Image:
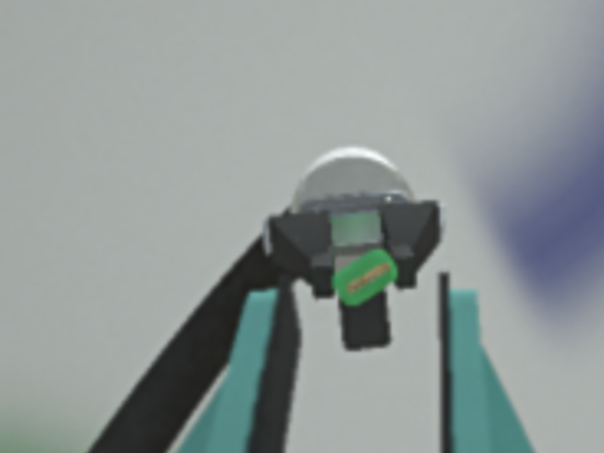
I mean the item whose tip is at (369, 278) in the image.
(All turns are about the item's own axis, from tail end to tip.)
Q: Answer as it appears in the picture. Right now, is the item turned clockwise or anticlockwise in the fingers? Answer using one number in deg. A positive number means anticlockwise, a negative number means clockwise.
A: 26

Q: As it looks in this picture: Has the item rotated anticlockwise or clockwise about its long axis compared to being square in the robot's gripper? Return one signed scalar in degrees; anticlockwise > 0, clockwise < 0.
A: 26
